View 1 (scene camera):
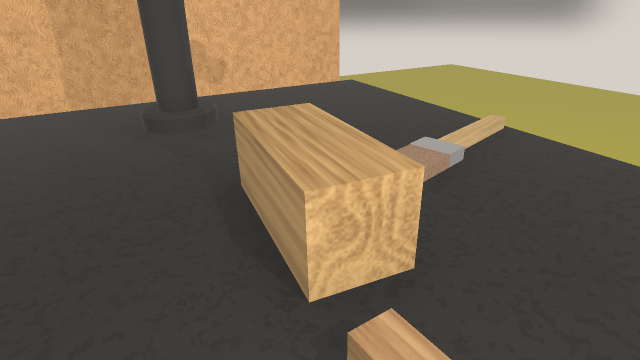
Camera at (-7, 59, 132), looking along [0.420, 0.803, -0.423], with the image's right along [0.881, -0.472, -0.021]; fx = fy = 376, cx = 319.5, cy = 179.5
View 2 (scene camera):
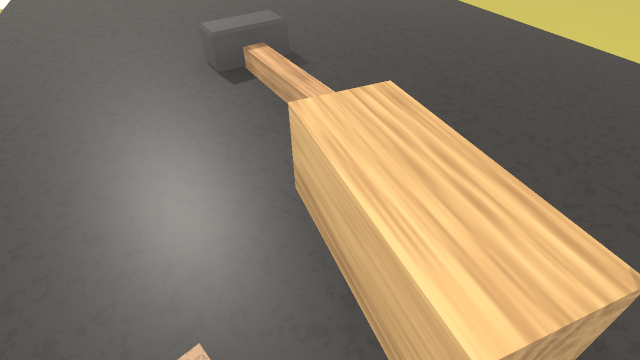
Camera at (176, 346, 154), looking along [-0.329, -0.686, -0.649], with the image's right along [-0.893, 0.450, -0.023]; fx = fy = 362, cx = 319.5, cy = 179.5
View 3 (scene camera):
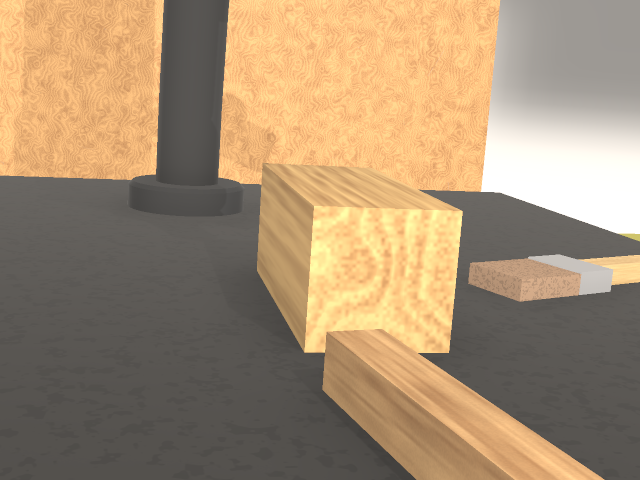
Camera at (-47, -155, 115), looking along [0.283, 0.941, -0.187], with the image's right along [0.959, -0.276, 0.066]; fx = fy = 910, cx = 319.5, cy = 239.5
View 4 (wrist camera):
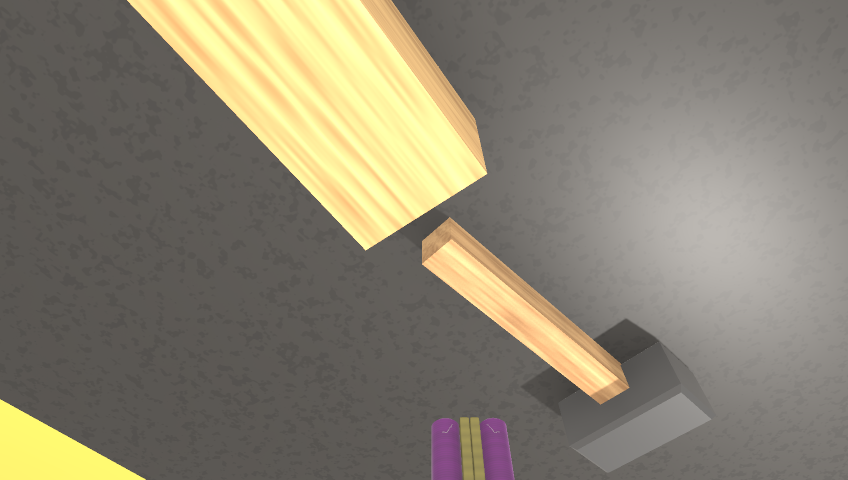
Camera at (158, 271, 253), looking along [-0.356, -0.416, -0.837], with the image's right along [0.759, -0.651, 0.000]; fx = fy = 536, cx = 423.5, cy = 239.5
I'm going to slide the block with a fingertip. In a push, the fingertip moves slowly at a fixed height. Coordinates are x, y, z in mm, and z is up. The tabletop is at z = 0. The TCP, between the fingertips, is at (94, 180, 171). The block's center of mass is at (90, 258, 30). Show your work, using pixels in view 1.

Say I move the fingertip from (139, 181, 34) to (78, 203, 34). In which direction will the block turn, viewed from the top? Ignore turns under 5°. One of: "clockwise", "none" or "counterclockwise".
Center of mass: (309, 178)
Path: (455, 204) to (335, 216)
Looking along the push, its line passes 56 mm left of the center of mass.
Pushing on the left turns it clockwise.
Answer: clockwise
